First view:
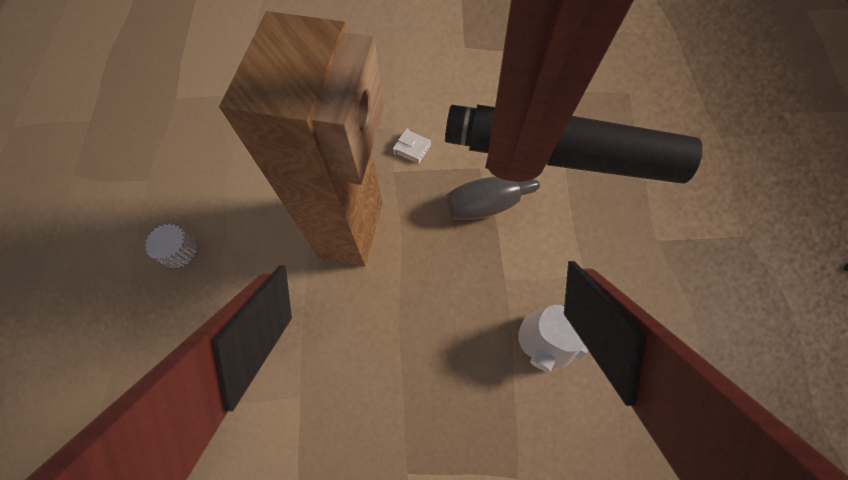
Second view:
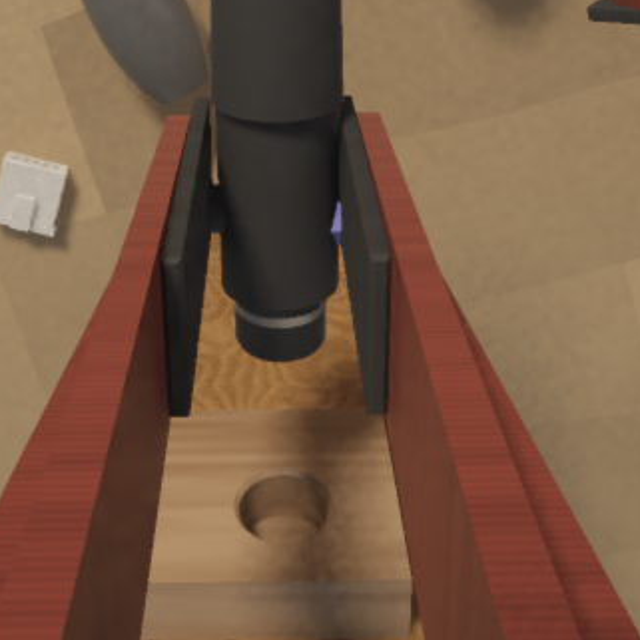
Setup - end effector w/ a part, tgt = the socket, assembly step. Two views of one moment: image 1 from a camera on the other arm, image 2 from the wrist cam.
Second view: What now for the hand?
It's lined up and straight, so push it straight in.

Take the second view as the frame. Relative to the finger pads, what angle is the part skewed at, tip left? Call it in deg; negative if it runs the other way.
0
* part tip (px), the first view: (447, 123)
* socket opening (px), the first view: (364, 110)
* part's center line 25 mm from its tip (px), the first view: (524, 135)
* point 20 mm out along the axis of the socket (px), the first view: (424, 120)
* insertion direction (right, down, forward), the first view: [-0.98, -0.18, 0.09]
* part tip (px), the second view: (280, 335)
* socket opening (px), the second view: (283, 504)
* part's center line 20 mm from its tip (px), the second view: (278, 201)
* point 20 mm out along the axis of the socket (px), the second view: (281, 385)
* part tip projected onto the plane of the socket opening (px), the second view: (283, 504)
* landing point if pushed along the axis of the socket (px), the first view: (364, 110)
